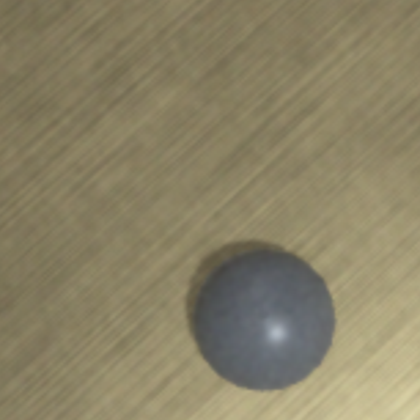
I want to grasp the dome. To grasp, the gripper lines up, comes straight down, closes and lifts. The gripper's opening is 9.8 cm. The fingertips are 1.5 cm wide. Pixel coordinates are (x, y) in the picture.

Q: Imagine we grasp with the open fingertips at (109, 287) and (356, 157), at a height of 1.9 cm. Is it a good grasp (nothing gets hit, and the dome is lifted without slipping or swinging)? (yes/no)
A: no
